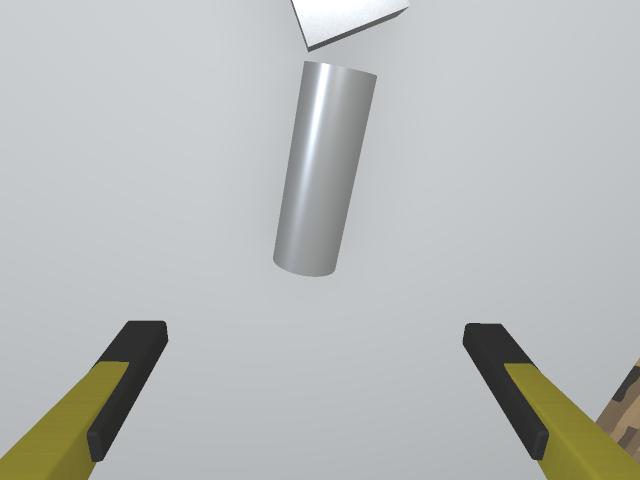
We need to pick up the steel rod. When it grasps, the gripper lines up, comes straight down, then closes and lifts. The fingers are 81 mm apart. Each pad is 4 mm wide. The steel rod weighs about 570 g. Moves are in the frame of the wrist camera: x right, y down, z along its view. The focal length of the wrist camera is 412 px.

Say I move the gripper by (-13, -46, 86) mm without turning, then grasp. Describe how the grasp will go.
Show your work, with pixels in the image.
Open fingertips: (207, 195) and (375, 198)
Their height above the table: 13 mm
Way in: clear.
The fingers overlap it by 19 mm from their tips.
Width at the pads: 33 mm
Once gripped, the pads press on it about 10° from head-on.
Weight: about 570 g
Center of mass: (321, 173), 13 mm horizontally from the middle of where it's gripped
The pads can hold that.
Answer: It's held firmly, and lifts cleanly.

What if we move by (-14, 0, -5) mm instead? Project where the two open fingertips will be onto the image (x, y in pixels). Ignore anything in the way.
(108, 335) and (418, 337)

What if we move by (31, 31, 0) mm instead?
(282, 444) and (574, 444)

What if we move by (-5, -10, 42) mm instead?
(195, 280) and (410, 283)
